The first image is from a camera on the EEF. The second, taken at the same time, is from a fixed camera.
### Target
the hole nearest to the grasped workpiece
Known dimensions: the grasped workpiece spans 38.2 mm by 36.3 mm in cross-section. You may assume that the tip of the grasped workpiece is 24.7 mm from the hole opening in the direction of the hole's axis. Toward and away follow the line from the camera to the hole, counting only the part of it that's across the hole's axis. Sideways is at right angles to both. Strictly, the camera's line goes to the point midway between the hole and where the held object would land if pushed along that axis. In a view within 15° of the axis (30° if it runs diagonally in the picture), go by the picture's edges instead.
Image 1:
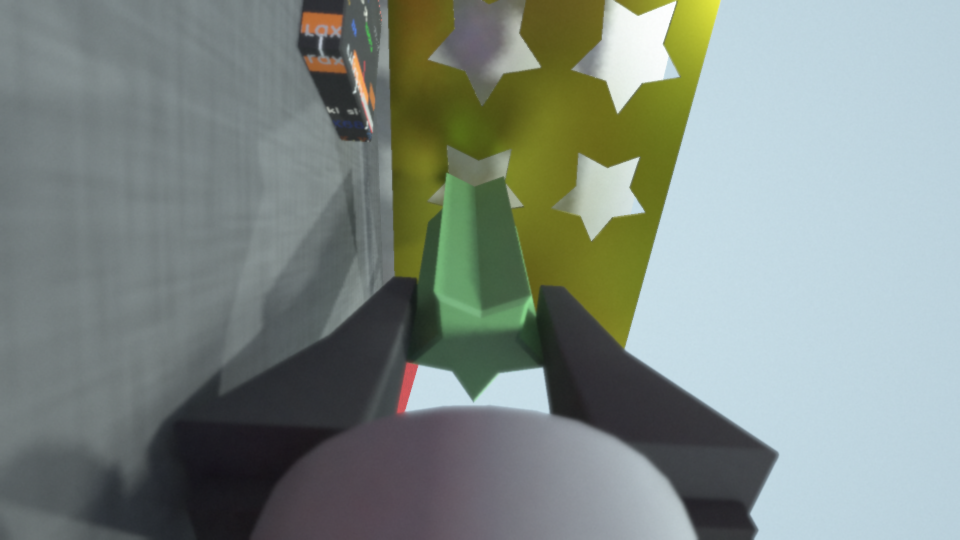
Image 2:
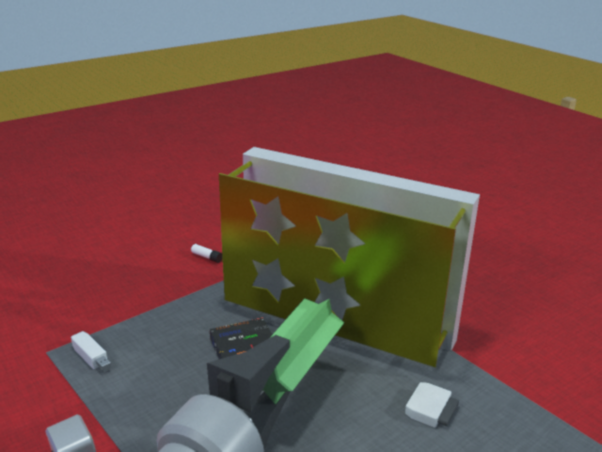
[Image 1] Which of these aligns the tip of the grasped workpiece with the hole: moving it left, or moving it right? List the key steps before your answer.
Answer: Leading end at (473, 210), hole at (476, 189)
Gap along the axis ≈ 24.7 mm
Pushed straight in, it lands at (472, 190)
Its miss has a component of 4.5 px left
Scale that way ≈ 2.1 px/mm
Offset = 4.5 / 2.1 = 2.1 mm
Answer: right
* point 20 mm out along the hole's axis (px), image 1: (477, 205)
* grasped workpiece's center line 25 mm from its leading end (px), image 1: (474, 234)
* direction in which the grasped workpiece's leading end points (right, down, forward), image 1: [-0.03, -0.49, 0.87]
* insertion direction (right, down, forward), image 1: [-0.03, -0.49, 0.87]
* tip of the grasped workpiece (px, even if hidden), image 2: (322, 314)
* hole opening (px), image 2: (334, 297)
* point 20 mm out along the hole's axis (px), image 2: (324, 309)
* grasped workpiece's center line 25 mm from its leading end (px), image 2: (309, 331)
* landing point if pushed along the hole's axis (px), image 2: (334, 300)
